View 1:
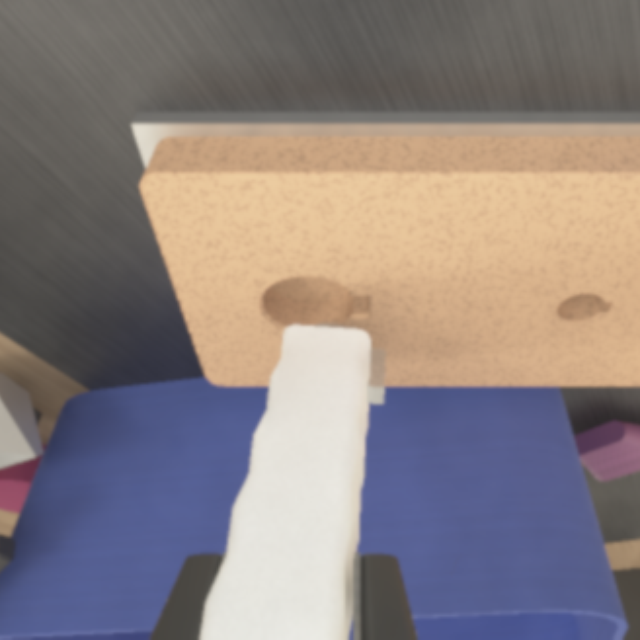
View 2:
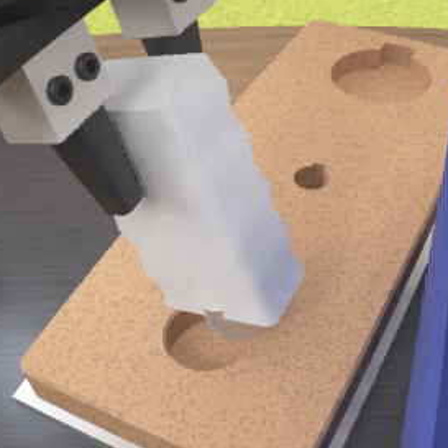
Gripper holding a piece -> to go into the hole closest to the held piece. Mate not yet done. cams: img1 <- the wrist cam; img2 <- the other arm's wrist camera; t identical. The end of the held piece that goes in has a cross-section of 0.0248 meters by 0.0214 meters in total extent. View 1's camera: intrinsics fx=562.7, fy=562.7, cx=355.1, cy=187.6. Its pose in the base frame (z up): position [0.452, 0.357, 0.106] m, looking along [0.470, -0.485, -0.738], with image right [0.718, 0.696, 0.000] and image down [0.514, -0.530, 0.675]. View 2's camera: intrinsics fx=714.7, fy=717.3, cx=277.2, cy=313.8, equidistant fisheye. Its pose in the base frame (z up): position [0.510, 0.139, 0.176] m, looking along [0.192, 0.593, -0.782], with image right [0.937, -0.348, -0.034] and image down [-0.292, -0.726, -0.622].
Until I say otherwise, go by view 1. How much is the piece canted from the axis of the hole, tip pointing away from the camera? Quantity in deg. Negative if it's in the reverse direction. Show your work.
If it were straight, the piece would be seen about 59° from end-on
It's seen about 44° from end-on
Its back end leans 59 - 44 = 15° towards the camera, so its tip points away from the camera
Final answer: 15
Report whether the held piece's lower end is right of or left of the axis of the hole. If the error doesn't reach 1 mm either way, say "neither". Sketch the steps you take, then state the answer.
Tip at (332, 352), hole at (309, 307)
Gap along the axis ≈ 7.5 mm
Pushed straight in, it lands at (333, 328)
Its miss has a component of 25.2 px right
Scale that way ≈ 3.73 px/mm
Offset = 25.2 / 3.73 = 6.8 mm
Final answer: Right
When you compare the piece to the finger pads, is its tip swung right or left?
Right
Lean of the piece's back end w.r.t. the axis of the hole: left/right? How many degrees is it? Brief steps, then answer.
Tip at (332, 352)
50 mm back along its center line: (299, 546)
If it were straight, that would be at (324, 576)
The difference has a component of 27.0 px left
At about 5.21 px/mm, that's 27.0 / 5.21 = 5.2 mm
Its back end leans asin(5.2 / 50) = 6° that way, so its tip points right
Final answer: 6 degrees left
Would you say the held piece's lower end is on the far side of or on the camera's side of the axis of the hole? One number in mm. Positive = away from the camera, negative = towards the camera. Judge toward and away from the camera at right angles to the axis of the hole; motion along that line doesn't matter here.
9.0
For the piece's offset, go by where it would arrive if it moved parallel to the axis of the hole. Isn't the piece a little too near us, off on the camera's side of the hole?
No
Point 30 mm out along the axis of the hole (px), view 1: (300, 419)
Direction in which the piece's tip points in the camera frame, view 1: [0.09, -0.46, 0.88]
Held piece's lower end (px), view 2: (246, 310)
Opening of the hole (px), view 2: (208, 332)
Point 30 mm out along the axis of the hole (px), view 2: (195, 259)
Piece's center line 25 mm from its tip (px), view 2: (213, 247)
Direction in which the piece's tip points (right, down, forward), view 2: [0.30, 0.62, 0.73]
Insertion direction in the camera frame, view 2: [0.03, 0.62, 0.78]
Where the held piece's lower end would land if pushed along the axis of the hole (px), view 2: (248, 327)
